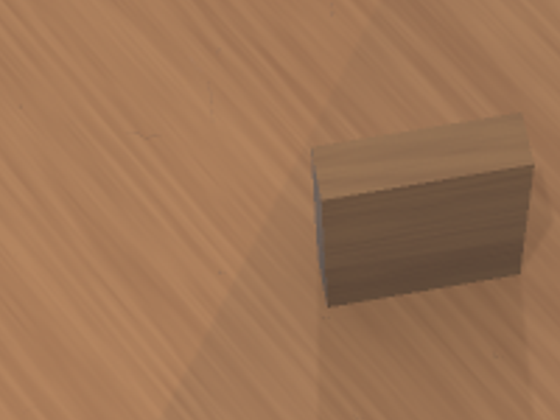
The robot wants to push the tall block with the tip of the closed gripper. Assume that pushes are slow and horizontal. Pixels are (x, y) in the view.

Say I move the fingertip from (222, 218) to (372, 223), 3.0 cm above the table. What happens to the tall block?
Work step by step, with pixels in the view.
In the view, it goes mostly right.
The center of mass is at (420, 213). Projected to the push's height, it's at (420, 224).
The push's line passes through the center of mass.
Pushing right, through the center of mass, slides it with almost no turn.
Answer: It slides along with almost no turn.
